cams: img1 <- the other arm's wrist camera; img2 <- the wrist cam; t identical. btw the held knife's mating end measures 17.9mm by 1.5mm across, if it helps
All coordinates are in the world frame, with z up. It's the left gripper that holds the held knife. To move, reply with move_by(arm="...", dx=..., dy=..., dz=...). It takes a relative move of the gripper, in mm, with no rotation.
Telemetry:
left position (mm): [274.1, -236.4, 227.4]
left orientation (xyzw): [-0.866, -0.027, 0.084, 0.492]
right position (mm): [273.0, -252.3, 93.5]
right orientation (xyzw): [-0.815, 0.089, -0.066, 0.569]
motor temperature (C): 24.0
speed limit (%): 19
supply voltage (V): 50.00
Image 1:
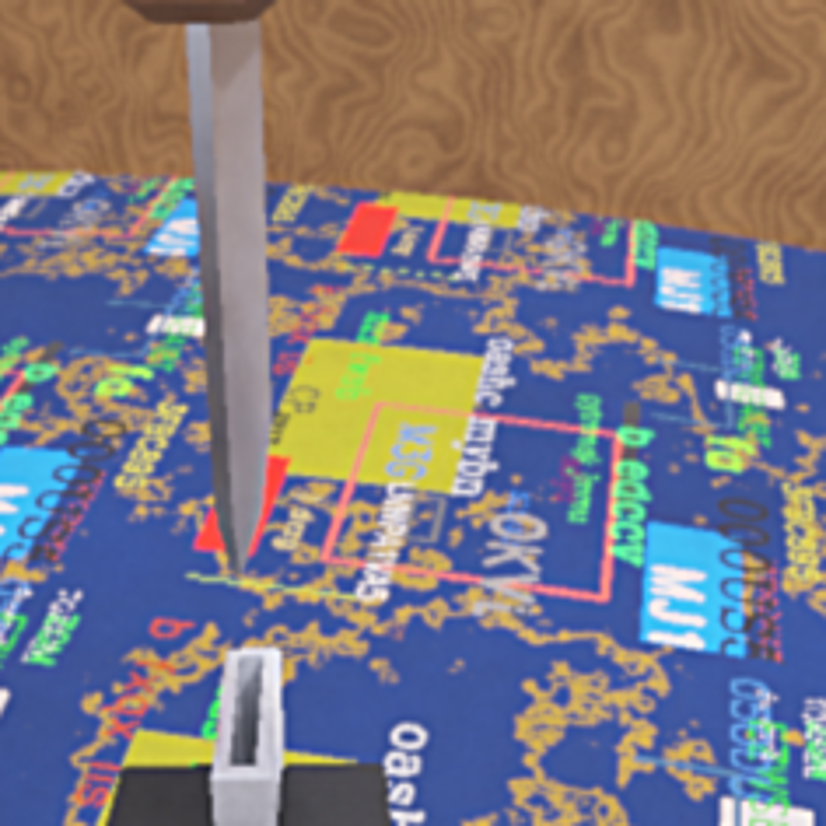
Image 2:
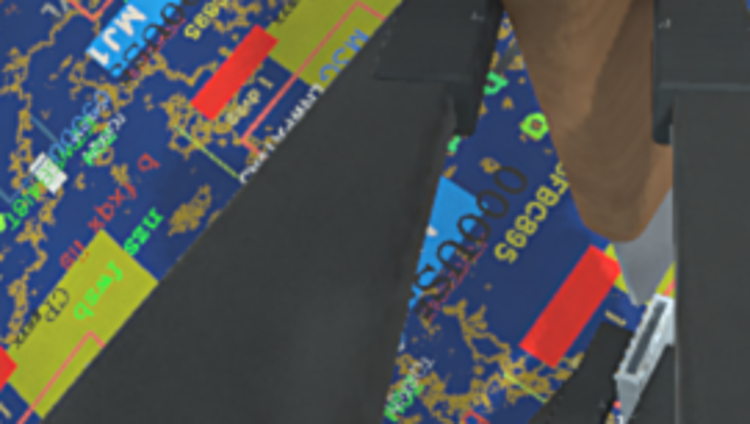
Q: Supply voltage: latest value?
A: 50.00 V

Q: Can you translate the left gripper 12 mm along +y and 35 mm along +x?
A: move_by(arm="left", dx=35.0, dy=12.0, dz=0.0)
